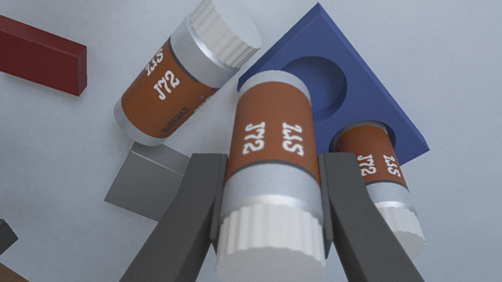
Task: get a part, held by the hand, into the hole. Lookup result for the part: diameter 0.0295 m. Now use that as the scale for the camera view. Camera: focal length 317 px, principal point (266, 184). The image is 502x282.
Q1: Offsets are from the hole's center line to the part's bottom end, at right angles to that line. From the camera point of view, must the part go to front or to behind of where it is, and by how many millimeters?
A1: To behind, 11.5 mm

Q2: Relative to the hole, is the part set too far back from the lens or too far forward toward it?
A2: Too far forward toward the lens, 11.5 mm.

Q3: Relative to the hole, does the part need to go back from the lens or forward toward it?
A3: Back from the lens, 11.5 mm.

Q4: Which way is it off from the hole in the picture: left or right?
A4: Left

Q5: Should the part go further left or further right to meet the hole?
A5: right

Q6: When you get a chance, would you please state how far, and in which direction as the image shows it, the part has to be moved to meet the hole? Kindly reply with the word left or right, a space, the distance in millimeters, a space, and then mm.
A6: right 15.5 mm

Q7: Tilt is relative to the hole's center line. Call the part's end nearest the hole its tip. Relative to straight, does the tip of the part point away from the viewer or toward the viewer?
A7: toward

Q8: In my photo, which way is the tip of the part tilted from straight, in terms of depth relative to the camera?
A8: Toward the camera

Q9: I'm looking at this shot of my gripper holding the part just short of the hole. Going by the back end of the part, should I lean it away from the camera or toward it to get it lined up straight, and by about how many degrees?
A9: Toward the camera, 2°
